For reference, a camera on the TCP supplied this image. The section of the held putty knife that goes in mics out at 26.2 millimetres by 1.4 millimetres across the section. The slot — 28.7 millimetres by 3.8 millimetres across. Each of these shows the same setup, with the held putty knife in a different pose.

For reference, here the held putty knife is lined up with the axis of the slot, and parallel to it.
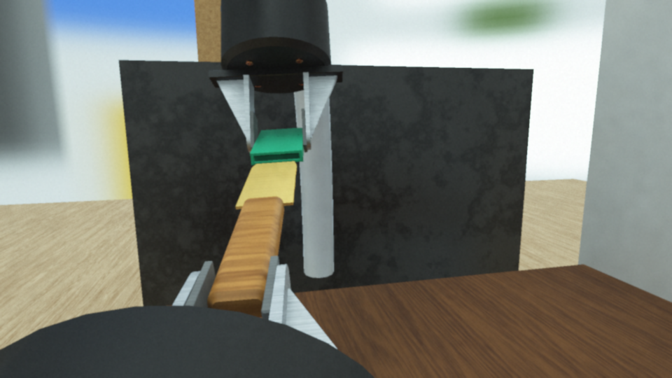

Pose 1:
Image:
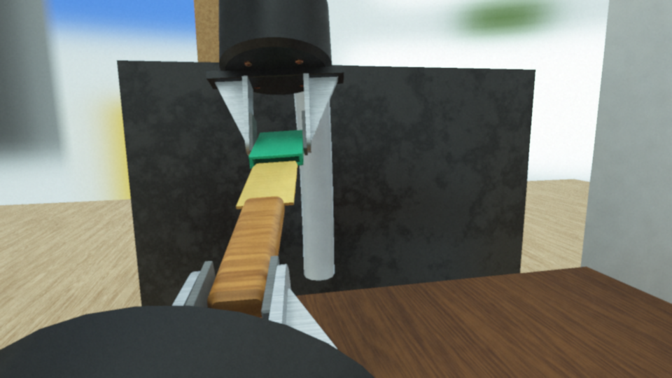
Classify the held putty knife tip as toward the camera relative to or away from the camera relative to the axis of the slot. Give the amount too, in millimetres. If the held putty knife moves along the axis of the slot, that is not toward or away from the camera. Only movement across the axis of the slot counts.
0 mm
